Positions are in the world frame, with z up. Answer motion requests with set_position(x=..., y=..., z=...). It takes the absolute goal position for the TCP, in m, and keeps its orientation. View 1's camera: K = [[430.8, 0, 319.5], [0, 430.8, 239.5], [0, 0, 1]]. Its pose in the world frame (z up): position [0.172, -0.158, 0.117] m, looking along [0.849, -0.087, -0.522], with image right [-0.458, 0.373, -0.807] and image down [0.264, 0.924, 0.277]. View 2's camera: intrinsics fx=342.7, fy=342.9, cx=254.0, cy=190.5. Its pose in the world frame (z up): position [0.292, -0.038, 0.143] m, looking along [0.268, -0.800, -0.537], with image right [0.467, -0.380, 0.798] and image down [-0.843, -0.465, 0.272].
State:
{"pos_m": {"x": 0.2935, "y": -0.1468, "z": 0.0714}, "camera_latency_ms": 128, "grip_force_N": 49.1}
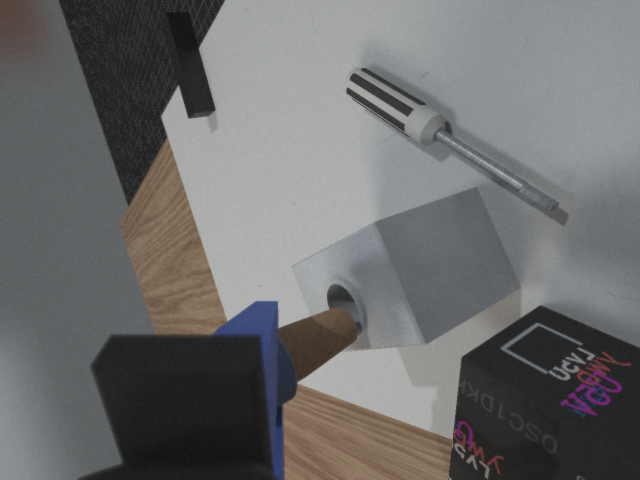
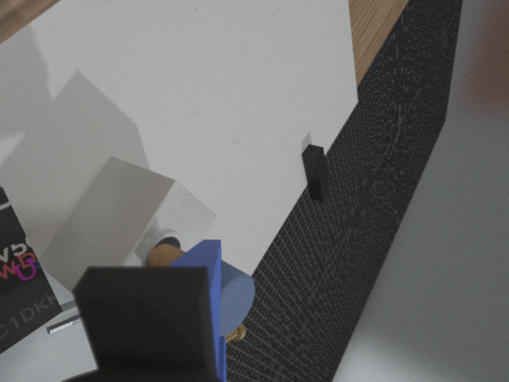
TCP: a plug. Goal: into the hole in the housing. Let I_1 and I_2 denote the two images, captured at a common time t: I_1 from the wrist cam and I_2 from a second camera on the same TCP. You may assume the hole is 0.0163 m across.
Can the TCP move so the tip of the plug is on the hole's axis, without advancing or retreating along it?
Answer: set_position(x=0.2952, y=-0.1514, z=0.0714)
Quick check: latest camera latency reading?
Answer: 128 ms
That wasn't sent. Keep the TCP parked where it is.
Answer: set_position(x=0.2935, y=-0.1468, z=0.0714)
